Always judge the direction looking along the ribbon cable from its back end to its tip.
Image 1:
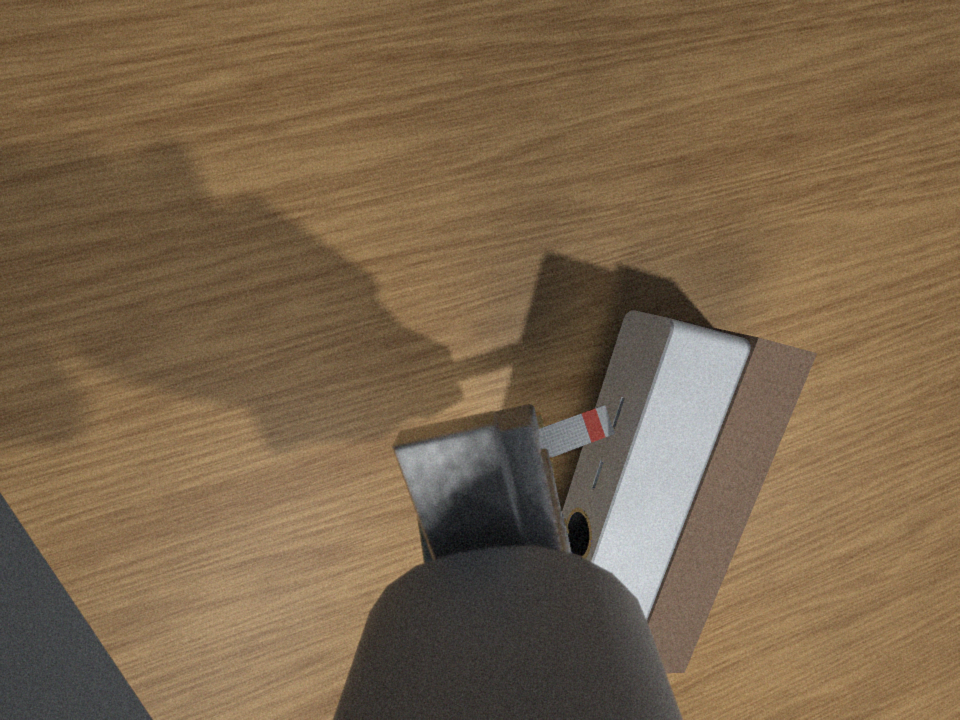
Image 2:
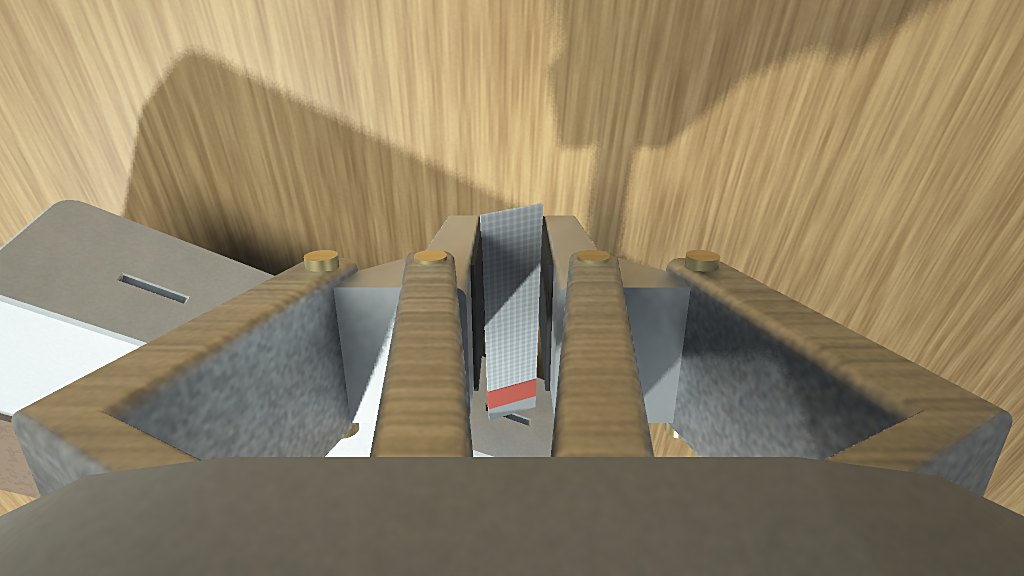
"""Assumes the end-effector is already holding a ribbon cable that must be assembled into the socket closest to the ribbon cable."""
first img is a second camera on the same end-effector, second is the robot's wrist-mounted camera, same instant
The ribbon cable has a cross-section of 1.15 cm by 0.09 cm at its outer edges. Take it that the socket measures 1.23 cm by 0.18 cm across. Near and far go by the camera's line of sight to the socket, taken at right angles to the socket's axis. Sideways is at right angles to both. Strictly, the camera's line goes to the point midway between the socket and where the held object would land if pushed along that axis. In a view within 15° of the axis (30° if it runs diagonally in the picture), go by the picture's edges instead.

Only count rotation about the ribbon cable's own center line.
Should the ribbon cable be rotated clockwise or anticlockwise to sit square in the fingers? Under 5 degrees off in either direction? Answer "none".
clockwise
